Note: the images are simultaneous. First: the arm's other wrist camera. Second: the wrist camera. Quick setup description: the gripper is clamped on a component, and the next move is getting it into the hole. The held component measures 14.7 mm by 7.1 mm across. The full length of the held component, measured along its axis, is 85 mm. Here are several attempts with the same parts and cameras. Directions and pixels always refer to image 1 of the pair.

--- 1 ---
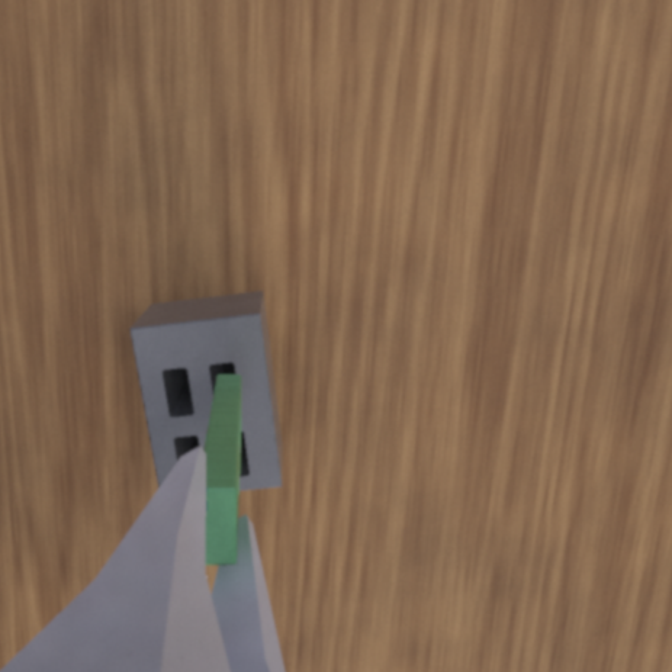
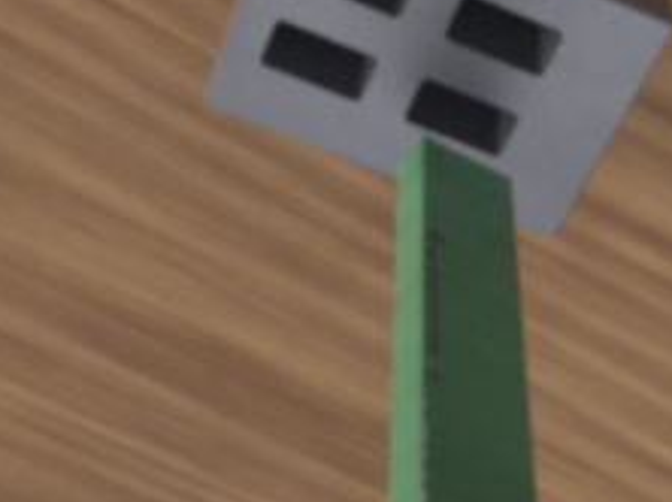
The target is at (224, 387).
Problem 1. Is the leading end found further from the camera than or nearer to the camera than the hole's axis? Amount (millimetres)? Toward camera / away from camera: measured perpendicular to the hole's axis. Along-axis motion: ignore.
Nearer, 0.9 mm
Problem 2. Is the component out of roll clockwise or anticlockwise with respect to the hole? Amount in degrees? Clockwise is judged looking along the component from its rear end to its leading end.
Clockwise, 8 deg
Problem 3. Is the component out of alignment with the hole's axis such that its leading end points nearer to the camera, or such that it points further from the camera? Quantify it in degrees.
Further, 4 deg

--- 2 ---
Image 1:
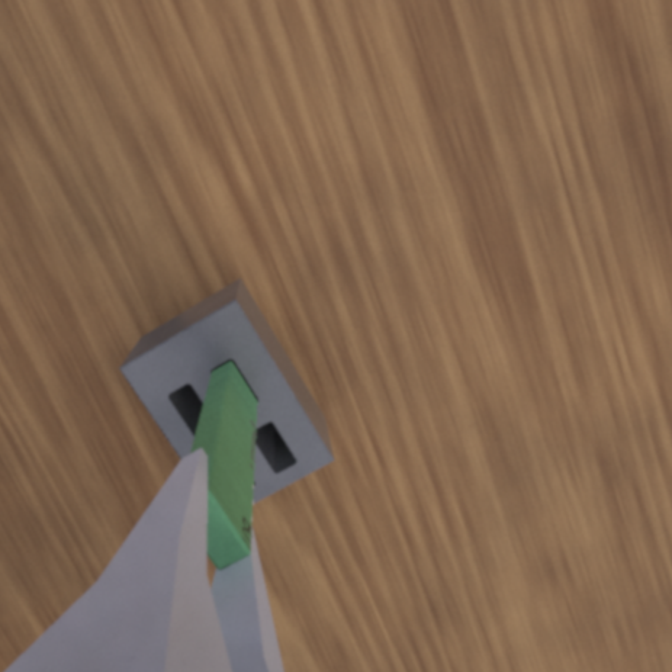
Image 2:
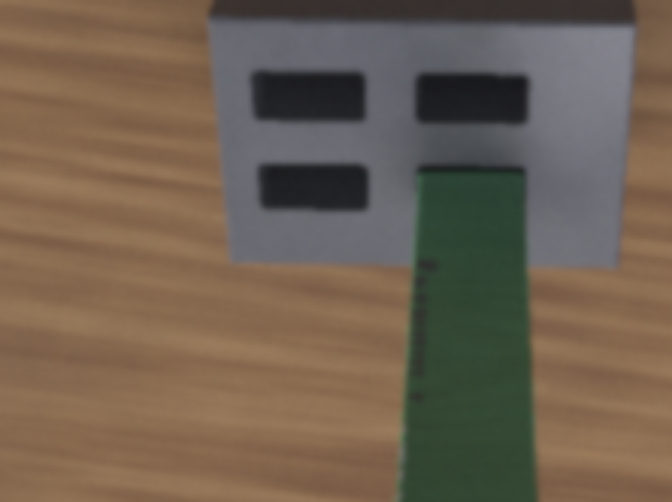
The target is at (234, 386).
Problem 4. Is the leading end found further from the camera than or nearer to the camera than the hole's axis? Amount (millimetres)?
0.0 mm
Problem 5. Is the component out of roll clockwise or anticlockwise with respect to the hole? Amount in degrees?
0 deg
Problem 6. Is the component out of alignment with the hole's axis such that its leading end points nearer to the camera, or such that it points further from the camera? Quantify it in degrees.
0 deg

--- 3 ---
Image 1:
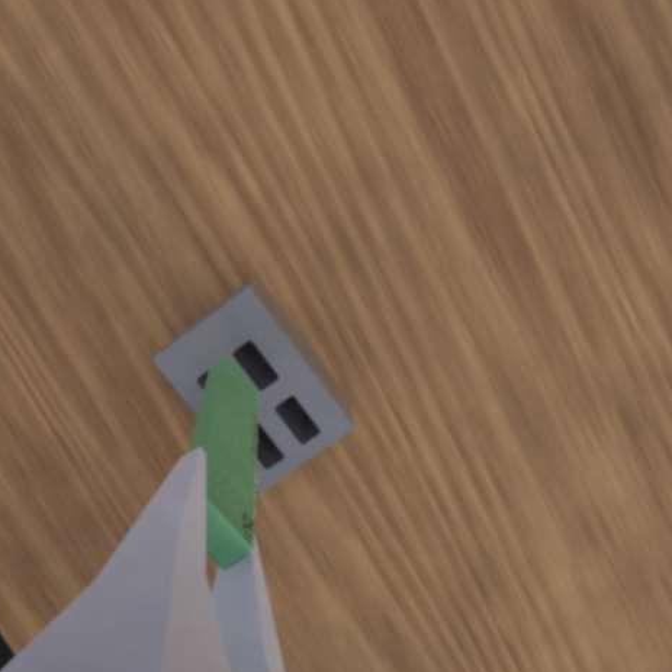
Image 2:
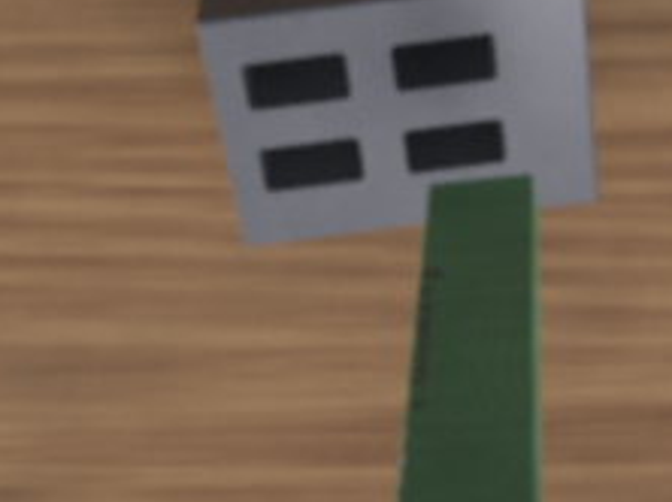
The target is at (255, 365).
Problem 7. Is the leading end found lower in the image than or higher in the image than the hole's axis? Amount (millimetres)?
Higher, 0.1 mm
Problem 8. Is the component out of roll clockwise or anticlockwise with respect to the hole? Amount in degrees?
Anticlockwise, 2 deg
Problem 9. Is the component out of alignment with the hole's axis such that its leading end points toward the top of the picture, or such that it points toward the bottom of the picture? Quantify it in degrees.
Up, 5 deg

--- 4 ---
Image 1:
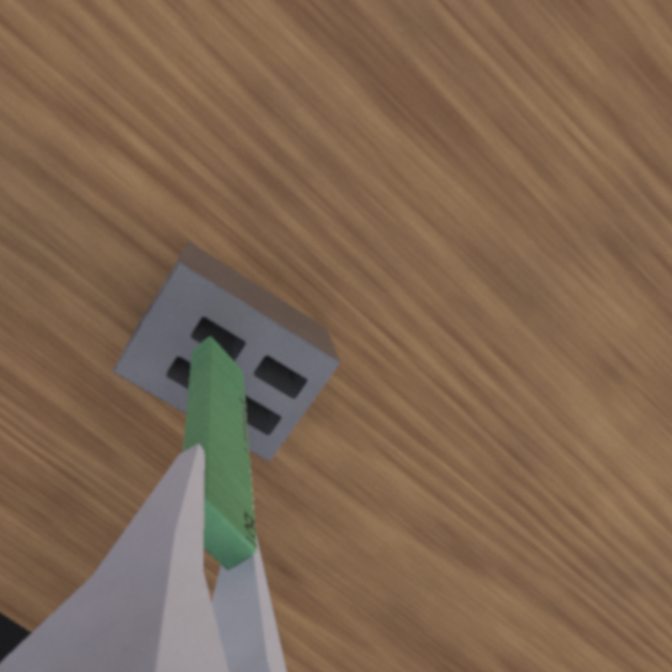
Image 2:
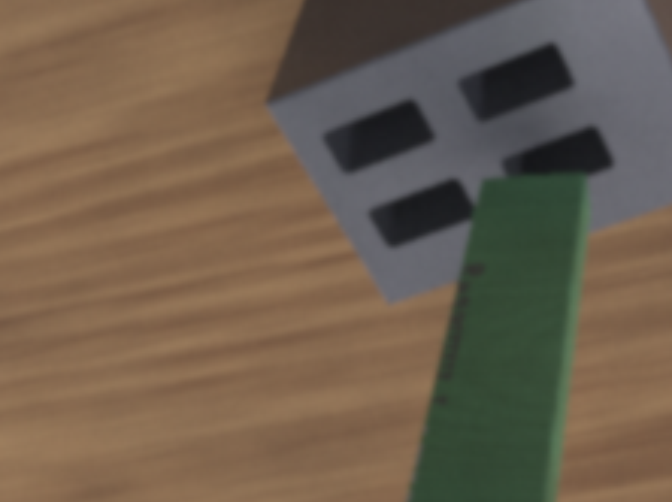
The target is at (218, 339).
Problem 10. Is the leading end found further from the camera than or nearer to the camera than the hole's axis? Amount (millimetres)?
Further, 3.0 mm
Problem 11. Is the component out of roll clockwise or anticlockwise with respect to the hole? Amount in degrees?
Clockwise, 18 deg
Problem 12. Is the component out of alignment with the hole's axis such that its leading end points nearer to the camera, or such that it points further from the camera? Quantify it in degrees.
Nearer, 3 deg

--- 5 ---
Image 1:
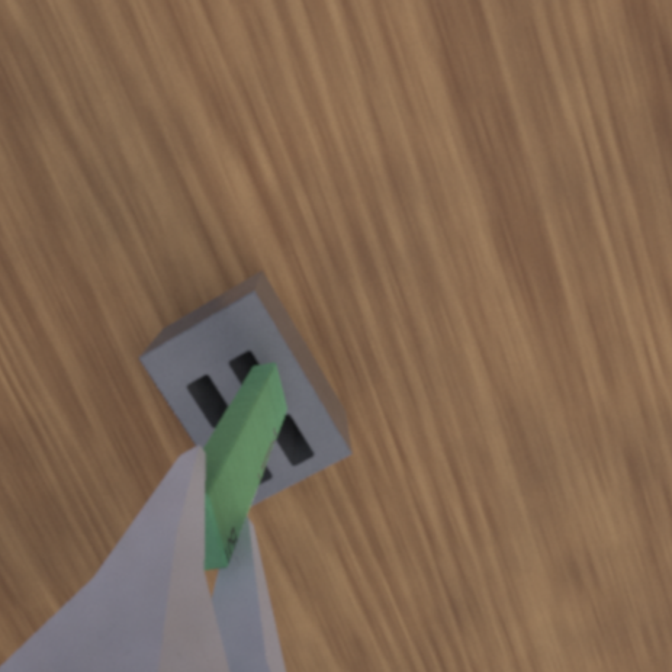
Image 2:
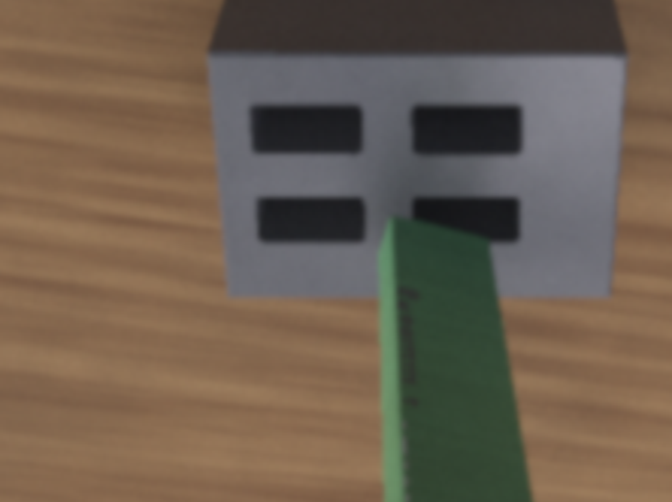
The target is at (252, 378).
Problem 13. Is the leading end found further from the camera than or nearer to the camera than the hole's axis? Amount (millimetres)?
Further, 1.2 mm
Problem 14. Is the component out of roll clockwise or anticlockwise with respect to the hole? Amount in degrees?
Clockwise, 17 deg
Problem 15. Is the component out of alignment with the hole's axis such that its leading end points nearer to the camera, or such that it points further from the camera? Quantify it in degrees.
Nearer, 1 deg

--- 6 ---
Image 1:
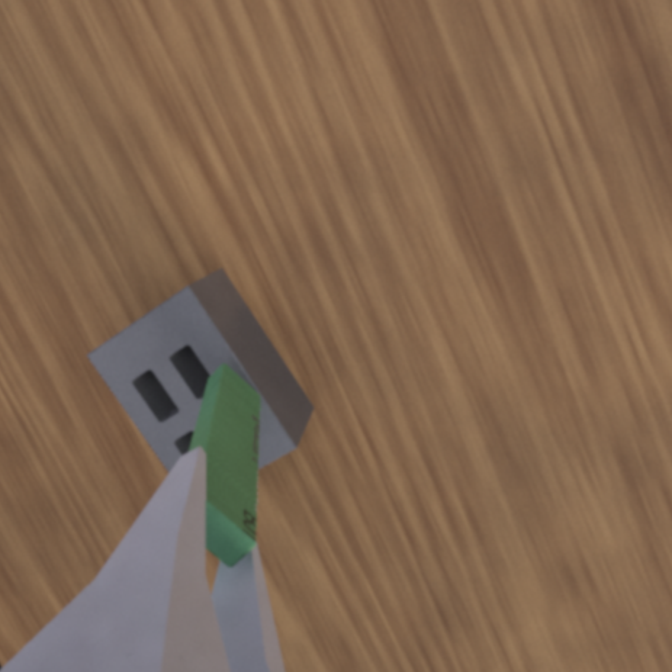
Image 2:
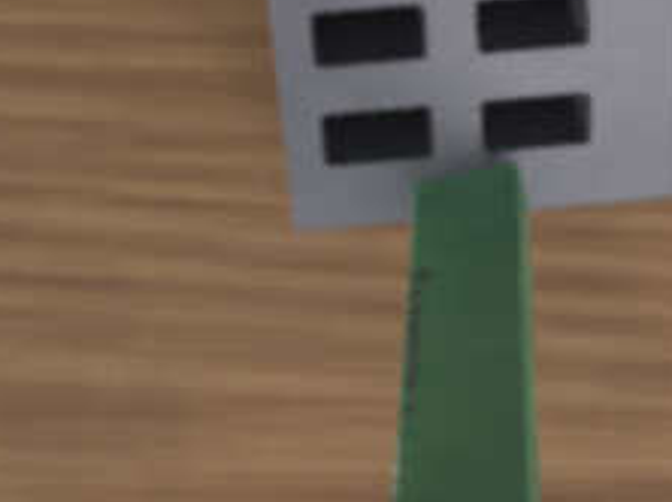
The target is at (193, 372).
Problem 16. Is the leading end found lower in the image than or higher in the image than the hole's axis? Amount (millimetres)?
Lower, 3.2 mm
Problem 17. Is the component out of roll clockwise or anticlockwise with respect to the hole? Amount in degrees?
Anticlockwise, 12 deg
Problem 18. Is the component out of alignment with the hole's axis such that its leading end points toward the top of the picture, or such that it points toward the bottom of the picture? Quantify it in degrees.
0 deg
